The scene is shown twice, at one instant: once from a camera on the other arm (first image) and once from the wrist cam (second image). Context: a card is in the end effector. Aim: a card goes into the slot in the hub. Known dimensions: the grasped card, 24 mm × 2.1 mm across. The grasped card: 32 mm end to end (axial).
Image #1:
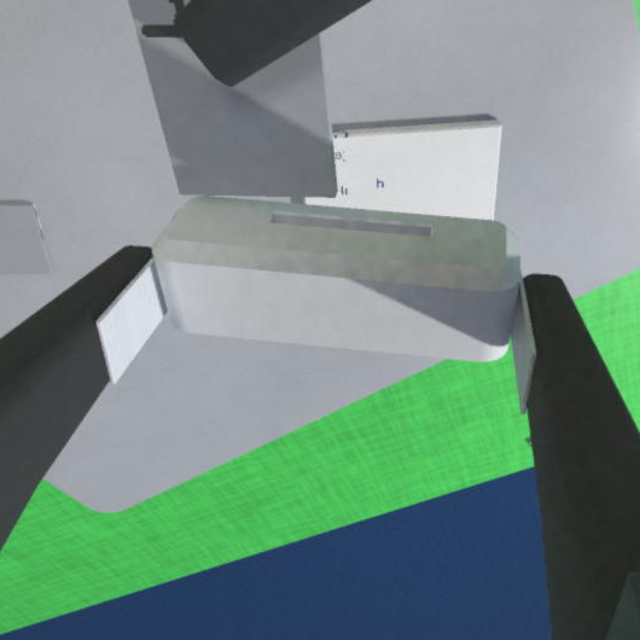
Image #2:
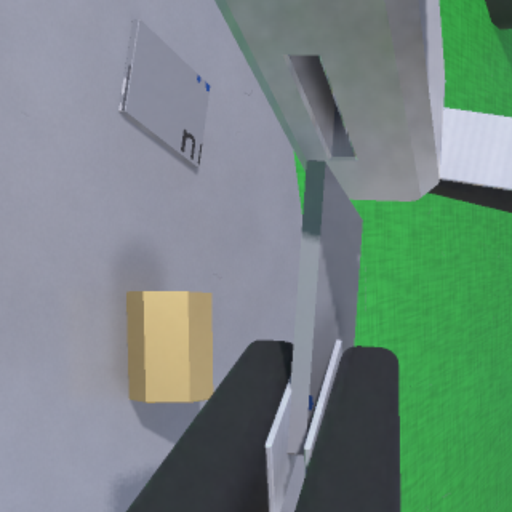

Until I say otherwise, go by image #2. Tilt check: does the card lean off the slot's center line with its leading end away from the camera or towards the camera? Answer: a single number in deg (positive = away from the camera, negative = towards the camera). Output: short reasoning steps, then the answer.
If it were straight, the card would be seen about 71° from end-on
It's seen about 74° from end-on
Its rear end leans 74 - 71 = 3° away from the camera, so its leading end points towards the camera
Answer: -3

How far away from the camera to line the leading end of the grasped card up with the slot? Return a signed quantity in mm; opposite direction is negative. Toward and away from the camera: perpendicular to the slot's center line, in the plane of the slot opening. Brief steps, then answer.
Image #2: leading end at [337, 192], slot at [325, 115]
Image #1: leading end at [259, 193], slot at [350, 223]
Let g be the gap along the axis, d the offset away from image #2's camera, and s the offset to the right in image #2
s ≈ 2.0 mm
In image #2 it looks 8.7 mm out along the axis: 0.92 g + 0.4 d = 8.7
In image #1 it looks -13.8 mm across the axis (right is positive): -0.93 d - 0.38 s = -13.8
Solving: g = 3.4 mm, d = 14.0 mm
Answer: -14.0

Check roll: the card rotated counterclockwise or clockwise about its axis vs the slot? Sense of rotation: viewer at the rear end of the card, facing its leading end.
counterclockwise

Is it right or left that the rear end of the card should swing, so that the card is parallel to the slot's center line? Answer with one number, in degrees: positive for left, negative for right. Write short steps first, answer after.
Leading end at [337, 192]
20 mm back along its center line: [326, 355]
If it were straight, that would be at [326, 354]
The difference has a component of 0.1 px left
At about 8.35 px/mm, that's 0.1 / 8.35 = 0.0 mm
Its rear end leans asin(0.0 / 20) = 0° that way
Answer: 0

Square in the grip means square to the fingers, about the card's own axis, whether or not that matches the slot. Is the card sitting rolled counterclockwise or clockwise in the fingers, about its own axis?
counterclockwise
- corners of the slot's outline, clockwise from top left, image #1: [274, 211], [431, 225], [429, 235], [269, 221]
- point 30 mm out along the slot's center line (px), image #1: [344, 15]
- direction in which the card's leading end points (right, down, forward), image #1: [0.02, 0.77, 0.63]
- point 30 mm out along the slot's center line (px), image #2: [305, 395]
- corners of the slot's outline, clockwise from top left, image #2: [287, 56], [317, 57], [354, 160], [331, 159]
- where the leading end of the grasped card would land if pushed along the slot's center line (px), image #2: [339, 165]
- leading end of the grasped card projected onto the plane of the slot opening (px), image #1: [261, 213]
